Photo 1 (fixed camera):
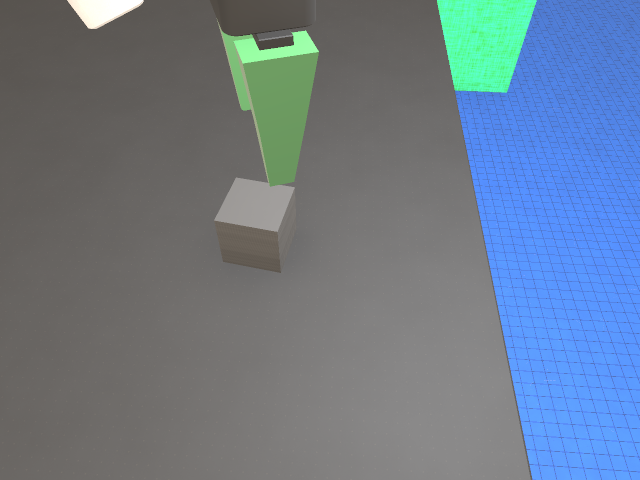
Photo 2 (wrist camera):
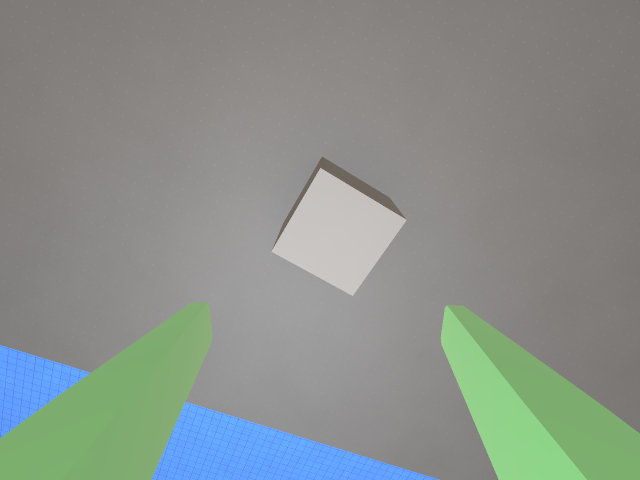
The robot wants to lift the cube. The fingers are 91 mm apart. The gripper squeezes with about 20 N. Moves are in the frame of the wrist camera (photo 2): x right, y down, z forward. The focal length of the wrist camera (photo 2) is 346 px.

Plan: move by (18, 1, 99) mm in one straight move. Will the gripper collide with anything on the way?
No.
